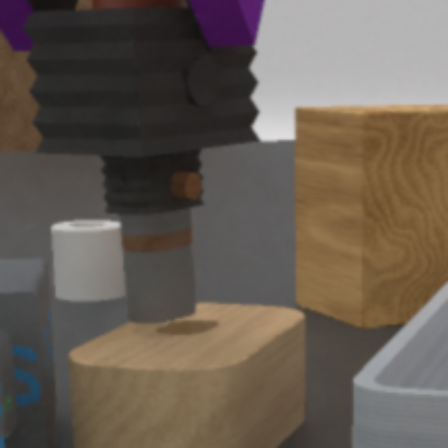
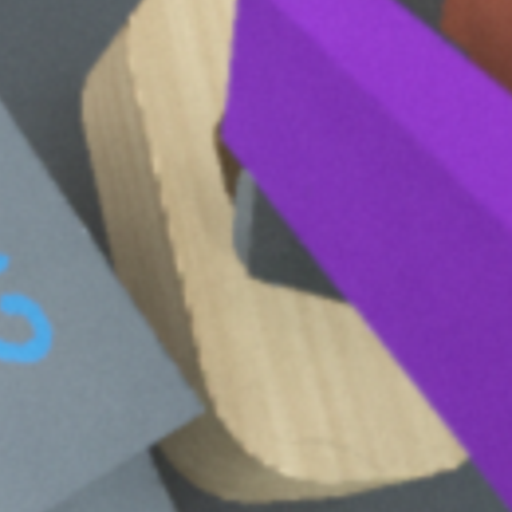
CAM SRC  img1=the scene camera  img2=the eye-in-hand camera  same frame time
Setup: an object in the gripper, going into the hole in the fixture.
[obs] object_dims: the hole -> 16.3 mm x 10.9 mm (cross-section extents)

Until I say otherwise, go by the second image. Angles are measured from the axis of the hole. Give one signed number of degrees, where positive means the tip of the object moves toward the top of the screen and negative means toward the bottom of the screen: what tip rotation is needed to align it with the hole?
-2

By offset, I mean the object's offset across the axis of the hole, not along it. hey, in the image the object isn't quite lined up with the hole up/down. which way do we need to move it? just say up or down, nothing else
up

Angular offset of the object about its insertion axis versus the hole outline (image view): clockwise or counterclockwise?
clockwise

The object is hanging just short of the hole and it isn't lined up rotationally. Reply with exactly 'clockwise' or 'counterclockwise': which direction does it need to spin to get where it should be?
counterclockwise
